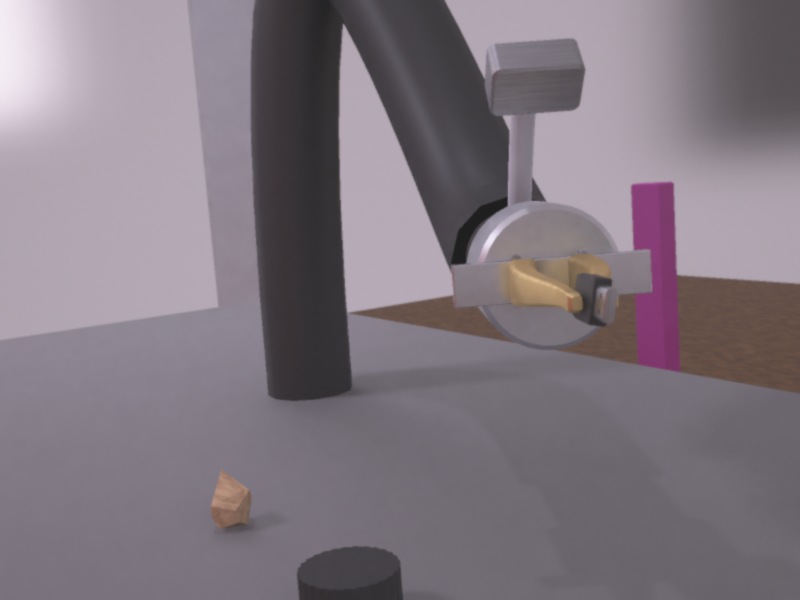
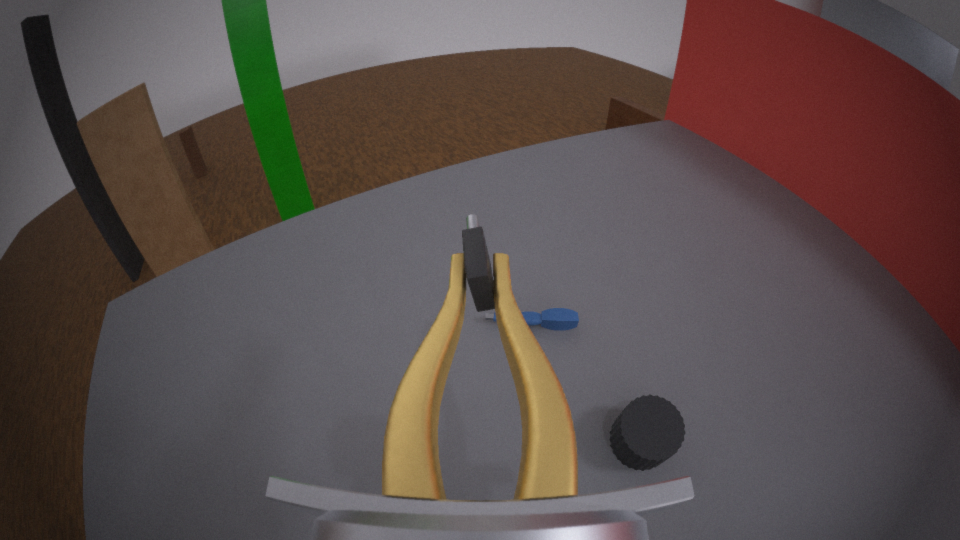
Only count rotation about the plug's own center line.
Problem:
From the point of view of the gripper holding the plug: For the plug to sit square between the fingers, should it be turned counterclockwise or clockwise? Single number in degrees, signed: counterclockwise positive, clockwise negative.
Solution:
-11
